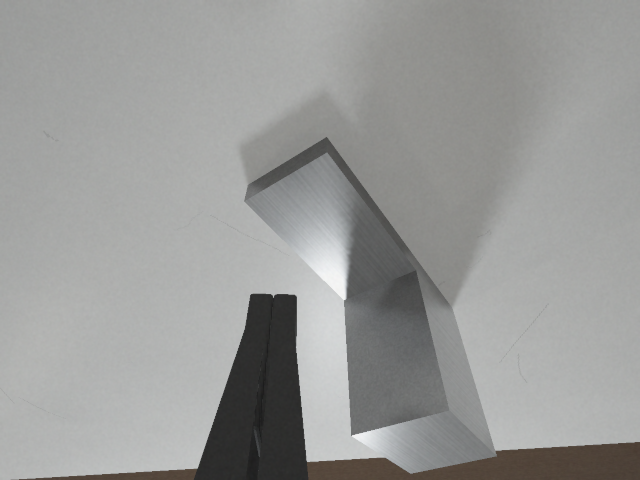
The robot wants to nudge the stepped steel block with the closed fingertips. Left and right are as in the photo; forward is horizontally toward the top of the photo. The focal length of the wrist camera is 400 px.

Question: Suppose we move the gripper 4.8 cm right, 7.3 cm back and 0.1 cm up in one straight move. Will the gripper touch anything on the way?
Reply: Yes.

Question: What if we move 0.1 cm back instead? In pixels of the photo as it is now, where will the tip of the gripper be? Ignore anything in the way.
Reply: (275, 313)

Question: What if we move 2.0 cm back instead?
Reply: (279, 349)

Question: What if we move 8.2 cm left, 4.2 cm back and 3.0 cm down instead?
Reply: (91, 314)

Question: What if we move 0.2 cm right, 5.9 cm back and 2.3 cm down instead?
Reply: (294, 350)

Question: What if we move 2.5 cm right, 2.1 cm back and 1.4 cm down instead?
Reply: (352, 314)

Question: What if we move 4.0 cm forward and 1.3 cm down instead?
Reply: (266, 171)

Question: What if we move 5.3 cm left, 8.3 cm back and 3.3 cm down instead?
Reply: (185, 360)

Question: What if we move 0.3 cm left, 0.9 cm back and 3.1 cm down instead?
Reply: (274, 258)
